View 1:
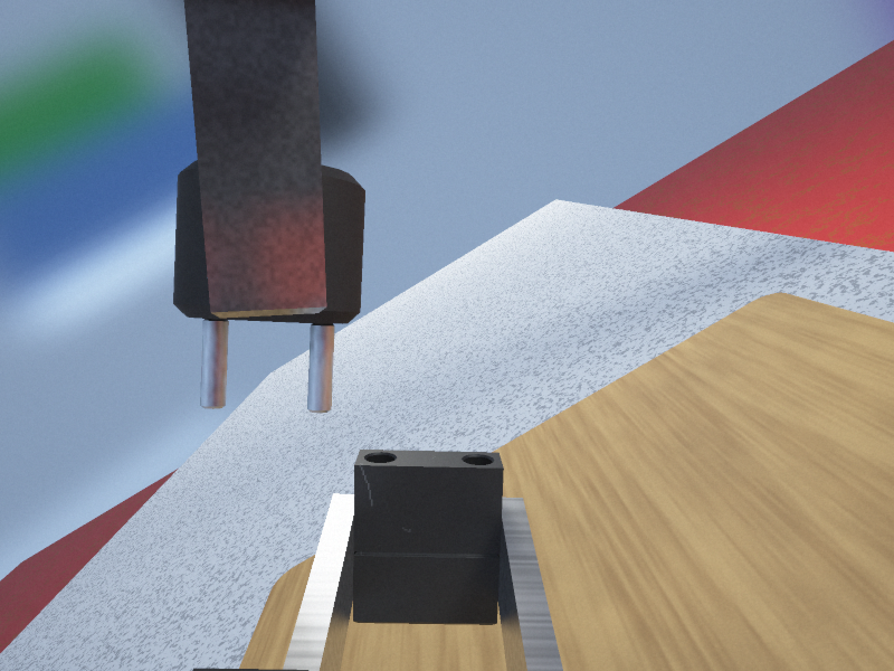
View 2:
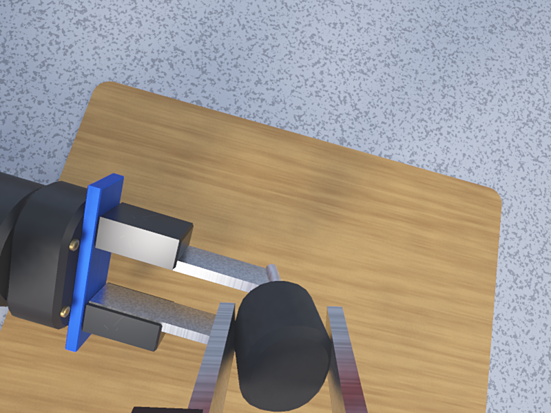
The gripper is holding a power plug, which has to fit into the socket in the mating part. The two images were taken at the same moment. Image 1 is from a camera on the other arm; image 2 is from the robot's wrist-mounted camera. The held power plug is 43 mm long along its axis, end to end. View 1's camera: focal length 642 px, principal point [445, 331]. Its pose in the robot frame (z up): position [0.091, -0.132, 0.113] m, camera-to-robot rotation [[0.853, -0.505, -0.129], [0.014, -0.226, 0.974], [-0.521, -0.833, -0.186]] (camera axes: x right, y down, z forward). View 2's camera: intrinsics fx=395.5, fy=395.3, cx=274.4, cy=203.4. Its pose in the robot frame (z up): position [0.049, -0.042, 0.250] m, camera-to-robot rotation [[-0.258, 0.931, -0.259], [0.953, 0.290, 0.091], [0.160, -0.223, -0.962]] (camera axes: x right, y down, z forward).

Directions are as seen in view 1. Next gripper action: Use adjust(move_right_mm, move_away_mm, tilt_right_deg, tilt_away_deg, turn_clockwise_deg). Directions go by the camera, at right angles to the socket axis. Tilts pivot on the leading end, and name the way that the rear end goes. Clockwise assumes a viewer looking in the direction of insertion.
adjust(30.4, 2.9, -2, -7, 2)
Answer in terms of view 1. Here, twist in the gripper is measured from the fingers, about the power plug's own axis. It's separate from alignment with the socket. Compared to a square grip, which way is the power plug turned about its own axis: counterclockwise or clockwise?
Clockwise
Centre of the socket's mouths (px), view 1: [429, 458]
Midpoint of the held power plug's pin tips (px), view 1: [266, 409]
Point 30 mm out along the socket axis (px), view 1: [433, 305]
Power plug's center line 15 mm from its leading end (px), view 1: [269, 326]
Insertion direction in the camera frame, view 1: [-0.03, 0.99, 0.14]
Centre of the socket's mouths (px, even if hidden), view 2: [260, 336]
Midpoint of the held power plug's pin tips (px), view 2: [264, 289]
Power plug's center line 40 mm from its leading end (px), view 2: [286, 369]
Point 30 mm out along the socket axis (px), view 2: [263, 390]
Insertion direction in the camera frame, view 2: [-0.07, -0.34, 0.94]
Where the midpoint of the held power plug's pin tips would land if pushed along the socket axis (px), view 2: [263, 274]
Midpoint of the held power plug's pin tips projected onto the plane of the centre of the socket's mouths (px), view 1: [267, 467]
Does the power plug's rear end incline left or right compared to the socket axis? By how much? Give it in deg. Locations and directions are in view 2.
Right, 6 deg
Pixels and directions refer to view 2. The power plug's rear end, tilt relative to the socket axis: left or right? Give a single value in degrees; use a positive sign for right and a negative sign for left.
6
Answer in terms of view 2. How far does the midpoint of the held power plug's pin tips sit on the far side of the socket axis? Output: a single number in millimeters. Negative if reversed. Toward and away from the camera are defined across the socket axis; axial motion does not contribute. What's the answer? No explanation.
-30.3
